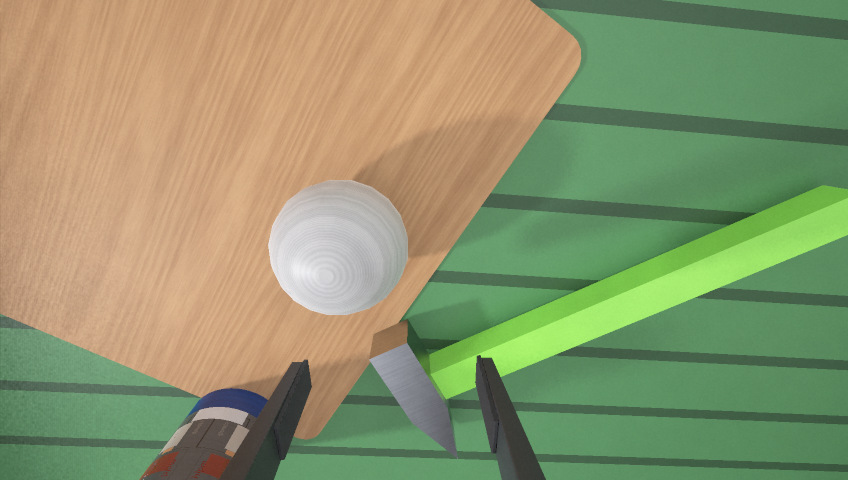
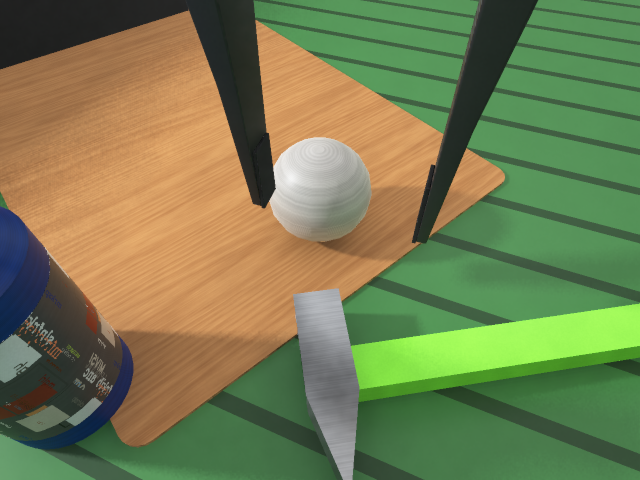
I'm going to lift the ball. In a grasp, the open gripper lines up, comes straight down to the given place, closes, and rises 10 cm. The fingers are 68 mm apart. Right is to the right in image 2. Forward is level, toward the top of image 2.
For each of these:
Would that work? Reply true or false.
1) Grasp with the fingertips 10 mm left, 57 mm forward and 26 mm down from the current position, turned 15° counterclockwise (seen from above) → true
